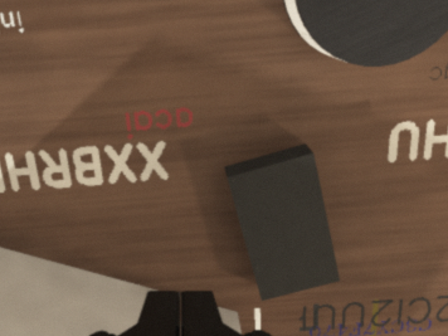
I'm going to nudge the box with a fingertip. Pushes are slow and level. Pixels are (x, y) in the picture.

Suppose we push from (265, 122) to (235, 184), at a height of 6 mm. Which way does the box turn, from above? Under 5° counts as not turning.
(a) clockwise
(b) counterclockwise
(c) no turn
b
